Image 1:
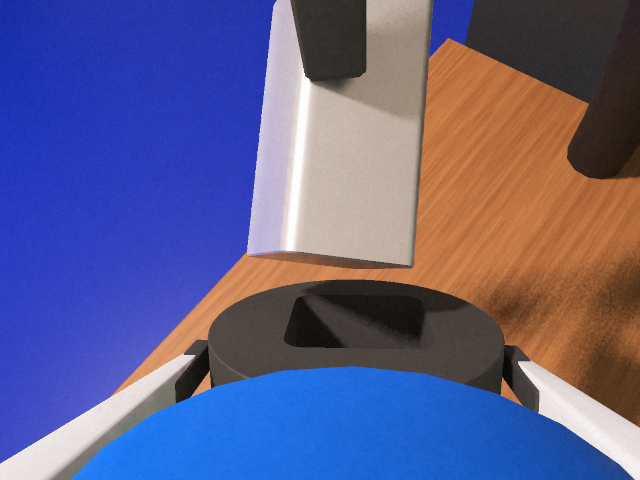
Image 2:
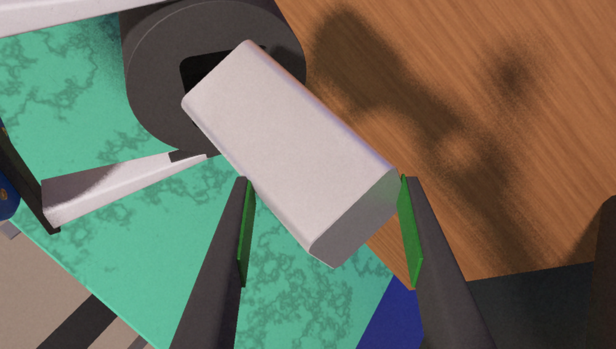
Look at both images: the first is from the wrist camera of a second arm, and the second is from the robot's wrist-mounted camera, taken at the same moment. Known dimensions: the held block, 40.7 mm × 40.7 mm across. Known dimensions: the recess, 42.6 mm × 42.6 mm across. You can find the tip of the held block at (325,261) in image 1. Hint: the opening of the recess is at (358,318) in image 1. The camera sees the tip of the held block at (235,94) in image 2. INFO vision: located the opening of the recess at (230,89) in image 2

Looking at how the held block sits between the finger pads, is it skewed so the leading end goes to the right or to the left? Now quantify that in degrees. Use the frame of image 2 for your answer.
left, 39 degrees

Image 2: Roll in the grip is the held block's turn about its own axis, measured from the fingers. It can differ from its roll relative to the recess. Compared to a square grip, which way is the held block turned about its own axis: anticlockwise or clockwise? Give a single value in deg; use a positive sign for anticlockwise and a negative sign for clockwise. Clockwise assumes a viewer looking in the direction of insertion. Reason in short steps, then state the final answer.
Across its leading end, its midline runs from (202,124) to (267,63)
Square in the fingers, that would run from (196,114) to (271,75)
So it's rolled about 22° anticlockwise
Answer: 22

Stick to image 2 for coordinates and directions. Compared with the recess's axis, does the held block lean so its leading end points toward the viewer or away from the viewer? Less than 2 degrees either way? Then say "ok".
toward

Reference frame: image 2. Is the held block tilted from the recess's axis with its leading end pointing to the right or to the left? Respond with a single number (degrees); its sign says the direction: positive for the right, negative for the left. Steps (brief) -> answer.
Leading end at (235,94)
50 mm back along its center line: (304,163)
If it were straight, that would be at (264,172)
The difference has a component of 41.3 px to the right
At about 2.59 px/mm, that's 41.3 / 2.59 = 15.9 mm
Its rear end leans asin(15.9 / 50) = 19° that way, so its leading end points to the left
Answer: -19

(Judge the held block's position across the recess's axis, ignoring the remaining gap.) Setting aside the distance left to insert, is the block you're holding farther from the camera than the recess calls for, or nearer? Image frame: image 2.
Nearer

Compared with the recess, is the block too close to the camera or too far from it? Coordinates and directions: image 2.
Too close

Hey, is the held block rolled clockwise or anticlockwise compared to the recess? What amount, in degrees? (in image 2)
anticlockwise, 26 degrees
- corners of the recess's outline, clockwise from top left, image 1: (297,294), (419,295), (439,349), (280,346)
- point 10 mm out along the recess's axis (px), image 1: (358,287)
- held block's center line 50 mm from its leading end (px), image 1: (340,102)
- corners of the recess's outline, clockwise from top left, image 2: (176,58), (269,42), (274,114), (194,130)
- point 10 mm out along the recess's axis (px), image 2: (234,101)
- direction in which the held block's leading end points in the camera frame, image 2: [-0.62, -0.64, 0.45]
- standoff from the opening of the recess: 18.1 mm
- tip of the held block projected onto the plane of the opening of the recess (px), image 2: (227,71)
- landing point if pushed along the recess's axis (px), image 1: (326,318)

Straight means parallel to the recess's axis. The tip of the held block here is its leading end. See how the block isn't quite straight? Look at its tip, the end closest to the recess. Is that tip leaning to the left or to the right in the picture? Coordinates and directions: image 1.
Left

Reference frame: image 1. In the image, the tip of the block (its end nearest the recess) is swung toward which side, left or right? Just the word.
left

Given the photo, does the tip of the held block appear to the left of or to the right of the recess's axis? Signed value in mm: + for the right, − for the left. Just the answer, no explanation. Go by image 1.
-10.0

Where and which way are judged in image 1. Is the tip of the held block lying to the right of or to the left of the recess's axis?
left
